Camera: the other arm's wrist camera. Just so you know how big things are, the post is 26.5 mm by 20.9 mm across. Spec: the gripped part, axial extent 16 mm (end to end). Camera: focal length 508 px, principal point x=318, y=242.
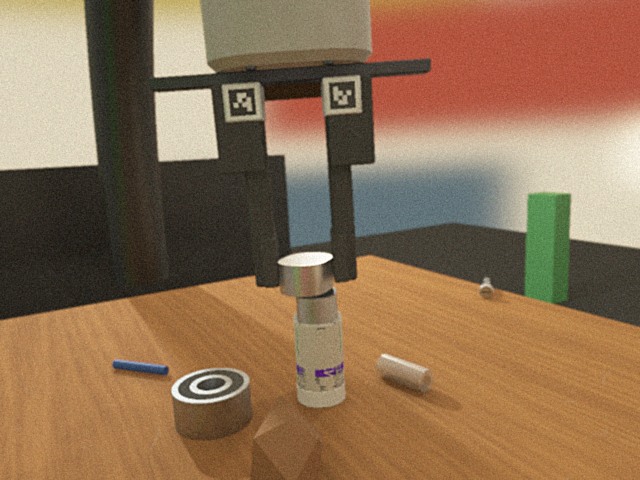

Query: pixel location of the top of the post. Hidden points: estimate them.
x=316, y=291
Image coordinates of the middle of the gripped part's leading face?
x=307, y=288
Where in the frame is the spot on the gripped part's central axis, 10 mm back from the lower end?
x=306, y=270
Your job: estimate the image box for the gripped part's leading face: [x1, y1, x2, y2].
[280, 281, 333, 297]
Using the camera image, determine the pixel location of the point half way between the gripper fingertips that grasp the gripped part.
x=306, y=280
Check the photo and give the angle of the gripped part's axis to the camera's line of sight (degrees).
74
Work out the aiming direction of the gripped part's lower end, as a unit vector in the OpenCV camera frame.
[0.05, 0.98, 0.18]
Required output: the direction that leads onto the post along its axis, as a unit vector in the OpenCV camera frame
[0.05, 0.98, 0.18]
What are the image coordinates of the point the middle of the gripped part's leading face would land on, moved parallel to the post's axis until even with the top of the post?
x=307, y=290
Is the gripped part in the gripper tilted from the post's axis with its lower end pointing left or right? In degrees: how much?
0 degrees
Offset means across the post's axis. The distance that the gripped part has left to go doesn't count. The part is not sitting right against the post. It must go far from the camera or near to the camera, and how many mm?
Near to the camera, by 3.2 mm.
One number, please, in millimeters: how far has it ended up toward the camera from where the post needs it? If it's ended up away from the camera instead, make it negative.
-3.2 mm
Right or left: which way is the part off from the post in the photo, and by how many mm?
Left, 4.5 mm
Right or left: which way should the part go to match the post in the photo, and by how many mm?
Right, 4.5 mm
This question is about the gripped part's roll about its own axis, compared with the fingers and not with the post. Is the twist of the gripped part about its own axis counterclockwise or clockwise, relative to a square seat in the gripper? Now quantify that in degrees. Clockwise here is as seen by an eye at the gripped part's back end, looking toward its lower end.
26 degrees clockwise
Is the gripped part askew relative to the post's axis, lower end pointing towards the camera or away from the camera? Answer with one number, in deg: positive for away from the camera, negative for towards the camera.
0
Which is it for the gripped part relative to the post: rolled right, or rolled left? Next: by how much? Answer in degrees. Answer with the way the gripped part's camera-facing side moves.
26 degrees left
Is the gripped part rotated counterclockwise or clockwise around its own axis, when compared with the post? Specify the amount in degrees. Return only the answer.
26 degrees clockwise
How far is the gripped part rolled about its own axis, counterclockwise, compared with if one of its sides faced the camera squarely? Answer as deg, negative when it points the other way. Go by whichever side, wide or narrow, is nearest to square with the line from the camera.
-26
